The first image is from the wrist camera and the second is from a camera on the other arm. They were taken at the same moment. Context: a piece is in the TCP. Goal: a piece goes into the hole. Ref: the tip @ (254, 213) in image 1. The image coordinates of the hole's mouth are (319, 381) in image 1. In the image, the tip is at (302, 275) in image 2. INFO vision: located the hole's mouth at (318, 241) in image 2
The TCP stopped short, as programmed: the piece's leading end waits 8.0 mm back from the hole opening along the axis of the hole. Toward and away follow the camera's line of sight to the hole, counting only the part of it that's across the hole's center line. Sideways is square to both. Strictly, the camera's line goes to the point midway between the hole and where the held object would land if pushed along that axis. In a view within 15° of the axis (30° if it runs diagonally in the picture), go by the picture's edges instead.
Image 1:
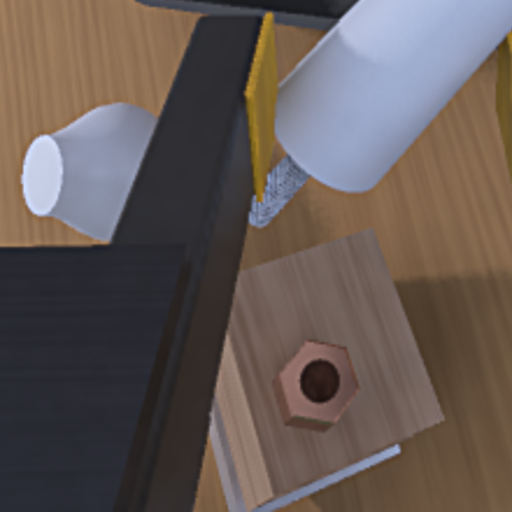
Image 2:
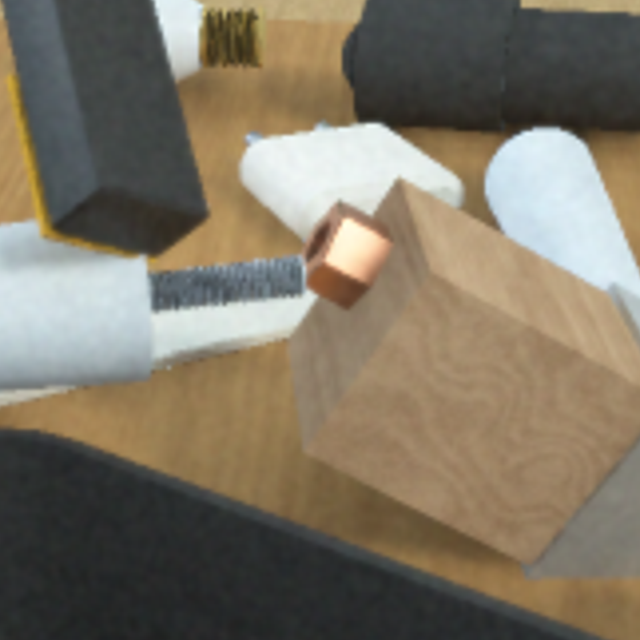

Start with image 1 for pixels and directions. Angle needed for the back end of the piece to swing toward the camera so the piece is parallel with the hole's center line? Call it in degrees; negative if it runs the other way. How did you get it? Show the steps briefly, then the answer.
Tip at (254, 213)
50 mm back along its center line: (420, 31)
If it were straight, that would be at (296, 95)
The difference has a component of 143.3 px away from the camera
At about 5.71 px/mm, that's 143.3 / 5.71 = 25.1 mm
Its back end leans asin(25.1 / 50) = 30° that way, so its tip points toward the camera
=> 30
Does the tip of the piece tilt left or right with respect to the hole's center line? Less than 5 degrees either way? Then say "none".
Left
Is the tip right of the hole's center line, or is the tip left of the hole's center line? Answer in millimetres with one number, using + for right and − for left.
-25.0
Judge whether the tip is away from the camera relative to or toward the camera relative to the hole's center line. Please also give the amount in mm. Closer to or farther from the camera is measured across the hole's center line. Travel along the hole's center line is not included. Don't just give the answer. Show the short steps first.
Image 1: tip at (254, 213), hole at (319, 381)
Image 2: tip at (302, 275), hole at (318, 241)
Let g be the gap along the axis, d the offset away from image 1's camera, and s the offset to the right in image 1
s ≈ -25.0 mm
In image 1 it looks 10.2 mm out along the axis: 0.24 g + 0.93 d + 0.3 s = 10.2
In image 2 it looks -0.3 mm out along the axis: 0.96 g - 0.11 d + 0.25 s = -0.3
Solving: g = 8.1 mm, d = 16.9 mm
=> 16.9 mm away
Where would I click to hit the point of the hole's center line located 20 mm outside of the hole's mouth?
(341, 358)
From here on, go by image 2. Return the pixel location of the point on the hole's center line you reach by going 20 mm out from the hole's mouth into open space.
(208, 182)
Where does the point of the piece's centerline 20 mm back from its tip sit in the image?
(160, 291)
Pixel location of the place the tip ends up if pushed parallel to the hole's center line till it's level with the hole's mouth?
(350, 301)
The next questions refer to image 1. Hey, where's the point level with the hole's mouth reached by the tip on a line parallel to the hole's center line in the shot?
(249, 227)
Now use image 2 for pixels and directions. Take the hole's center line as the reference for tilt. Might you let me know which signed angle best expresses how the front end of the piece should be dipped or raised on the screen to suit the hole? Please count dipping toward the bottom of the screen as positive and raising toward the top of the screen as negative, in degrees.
+33°
